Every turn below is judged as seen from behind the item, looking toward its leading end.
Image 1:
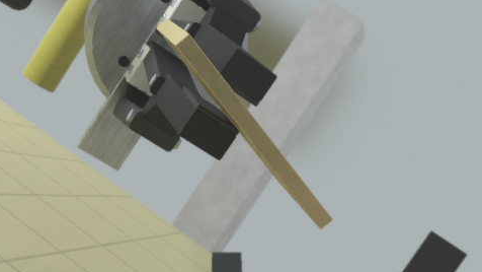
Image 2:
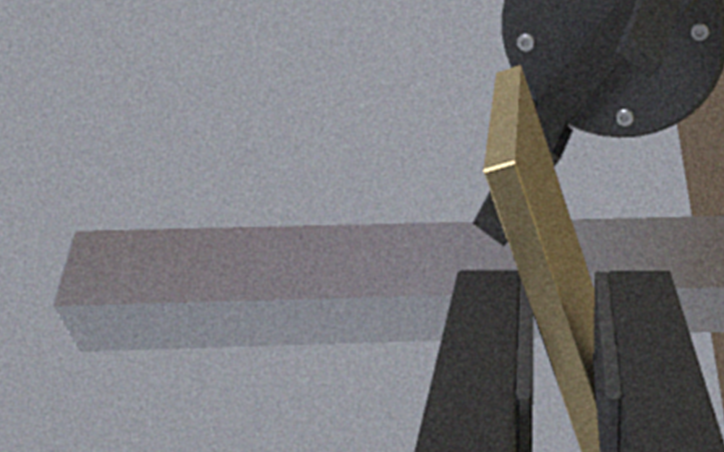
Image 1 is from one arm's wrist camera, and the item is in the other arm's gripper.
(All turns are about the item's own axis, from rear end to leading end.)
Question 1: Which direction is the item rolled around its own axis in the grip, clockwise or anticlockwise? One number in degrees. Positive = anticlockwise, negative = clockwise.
17.5
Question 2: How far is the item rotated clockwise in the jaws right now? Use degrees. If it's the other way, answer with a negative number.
-17.5
